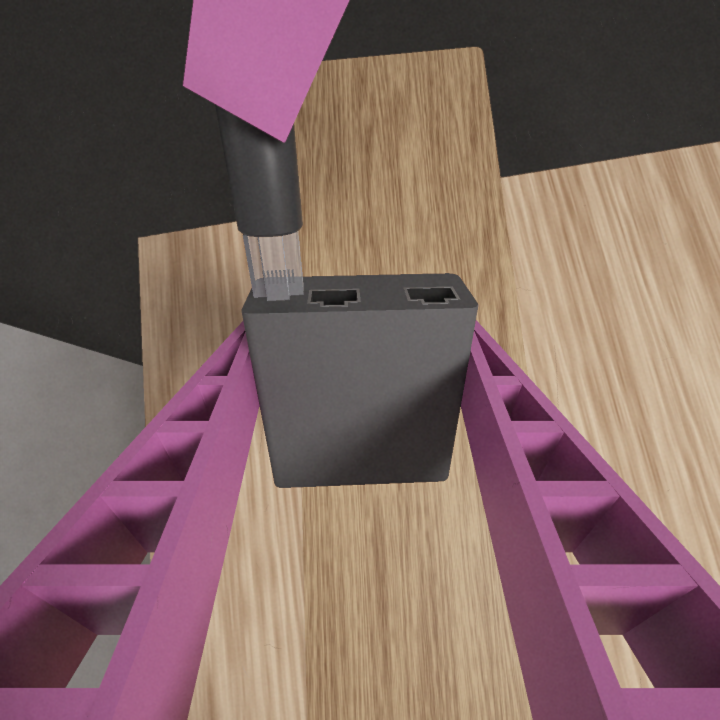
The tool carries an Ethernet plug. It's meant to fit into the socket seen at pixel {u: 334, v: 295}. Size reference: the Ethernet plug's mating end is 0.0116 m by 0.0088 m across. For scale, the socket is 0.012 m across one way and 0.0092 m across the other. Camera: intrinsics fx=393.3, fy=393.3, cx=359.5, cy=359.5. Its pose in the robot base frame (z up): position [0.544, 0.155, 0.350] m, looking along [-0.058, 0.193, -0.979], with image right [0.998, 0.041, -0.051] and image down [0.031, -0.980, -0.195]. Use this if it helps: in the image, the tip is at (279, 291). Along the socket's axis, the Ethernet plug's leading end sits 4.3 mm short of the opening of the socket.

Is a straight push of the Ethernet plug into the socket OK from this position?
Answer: Not yet. Twist the Ethernet plug 5 degrees clockwise, as seen from its rear end. Shift the Ethernet plug 13.6 mm right and 4.7 mm to the far side. Then push it straight in.
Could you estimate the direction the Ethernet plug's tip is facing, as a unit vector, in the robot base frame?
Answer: [0.00, -0.69, -0.72]
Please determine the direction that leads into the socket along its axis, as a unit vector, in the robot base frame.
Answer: [0.00, -0.71, -0.70]
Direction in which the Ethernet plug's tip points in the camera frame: [0.01, 0.82, 0.57]
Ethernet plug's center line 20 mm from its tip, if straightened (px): (268, 204)
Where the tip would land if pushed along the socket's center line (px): (281, 307)
